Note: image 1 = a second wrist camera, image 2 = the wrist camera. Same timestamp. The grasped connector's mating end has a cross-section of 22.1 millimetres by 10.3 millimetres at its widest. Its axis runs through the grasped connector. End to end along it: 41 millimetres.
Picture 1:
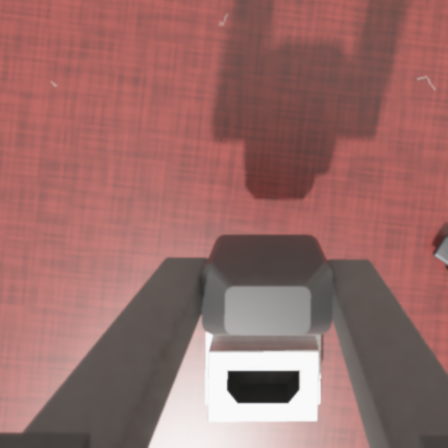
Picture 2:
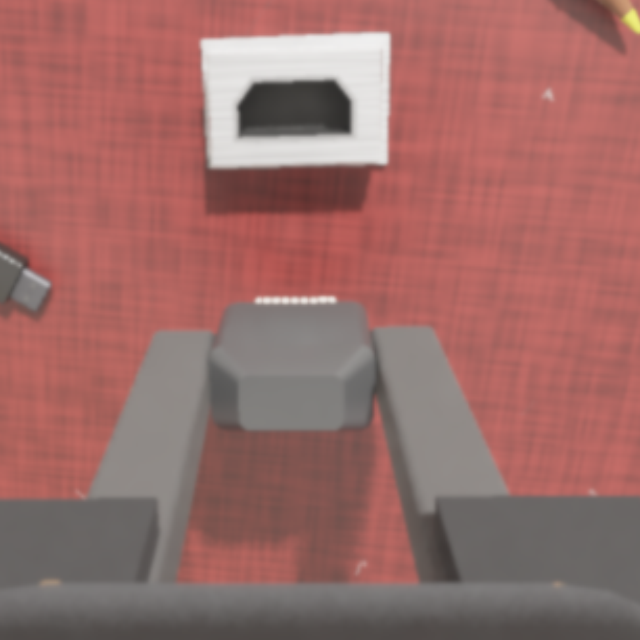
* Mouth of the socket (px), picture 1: (263, 386)
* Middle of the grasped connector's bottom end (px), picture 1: (266, 251)
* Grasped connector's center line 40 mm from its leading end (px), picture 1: (267, 309)
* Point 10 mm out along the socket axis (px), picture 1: (263, 408)
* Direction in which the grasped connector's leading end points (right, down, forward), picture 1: [-0.04, -0.03, 1.00]
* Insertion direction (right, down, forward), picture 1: [-0.04, -0.03, 1.00]
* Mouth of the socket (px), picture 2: (294, 108)
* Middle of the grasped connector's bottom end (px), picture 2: (295, 322)
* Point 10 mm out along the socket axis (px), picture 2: (293, 114)
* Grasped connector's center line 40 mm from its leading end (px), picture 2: (290, 401)
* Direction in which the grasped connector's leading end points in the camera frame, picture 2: [0.08, -0.34, 0.94]
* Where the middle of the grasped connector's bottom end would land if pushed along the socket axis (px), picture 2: (295, 316)
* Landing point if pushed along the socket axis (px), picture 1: (266, 248)
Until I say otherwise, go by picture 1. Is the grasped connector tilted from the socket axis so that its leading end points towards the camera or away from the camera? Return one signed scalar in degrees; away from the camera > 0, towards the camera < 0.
0.0
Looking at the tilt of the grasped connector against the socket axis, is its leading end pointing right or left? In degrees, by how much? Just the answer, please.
0.0°
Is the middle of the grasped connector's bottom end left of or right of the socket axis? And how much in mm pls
Right, 1.1 mm
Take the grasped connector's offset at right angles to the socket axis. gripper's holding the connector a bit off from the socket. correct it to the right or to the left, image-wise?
to the left
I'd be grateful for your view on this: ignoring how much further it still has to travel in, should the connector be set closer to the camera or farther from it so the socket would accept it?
farther
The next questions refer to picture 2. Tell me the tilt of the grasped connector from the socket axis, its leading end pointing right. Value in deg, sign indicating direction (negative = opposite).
0.0
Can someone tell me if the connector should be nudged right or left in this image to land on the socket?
It should be nudged left.
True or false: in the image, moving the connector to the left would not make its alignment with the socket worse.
True
